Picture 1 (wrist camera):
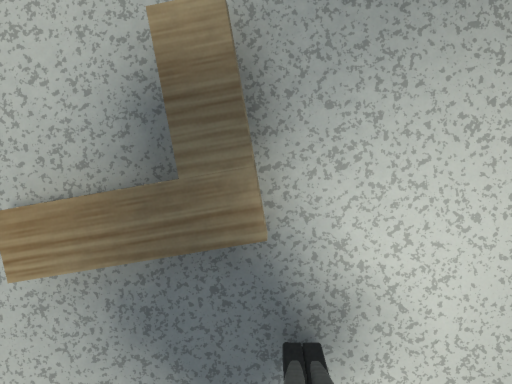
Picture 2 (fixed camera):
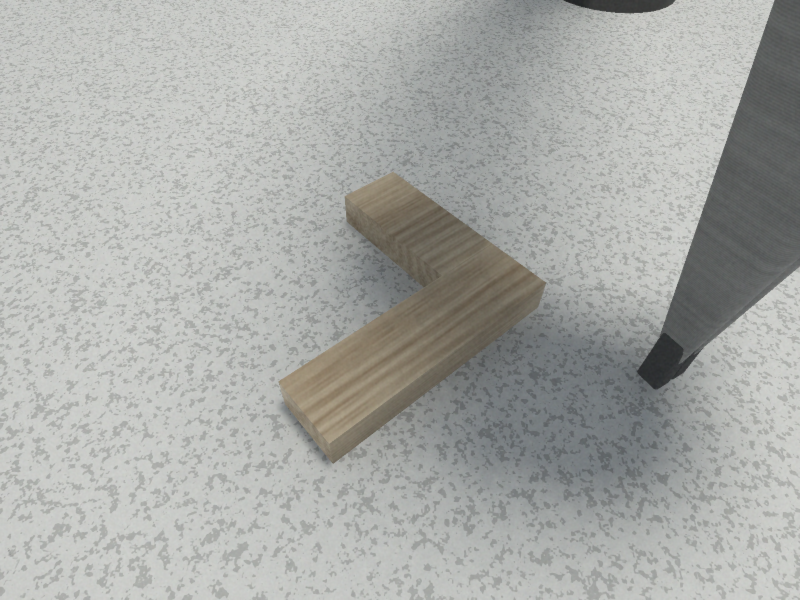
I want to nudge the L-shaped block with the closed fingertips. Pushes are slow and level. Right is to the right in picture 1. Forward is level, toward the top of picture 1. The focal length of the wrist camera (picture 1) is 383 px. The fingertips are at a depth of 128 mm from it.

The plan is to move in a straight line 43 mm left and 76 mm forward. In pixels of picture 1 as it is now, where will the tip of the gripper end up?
(170, 122)

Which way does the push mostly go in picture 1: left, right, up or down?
up

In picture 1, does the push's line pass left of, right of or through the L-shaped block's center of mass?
Right of it

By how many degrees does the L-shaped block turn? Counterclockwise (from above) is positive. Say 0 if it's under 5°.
32
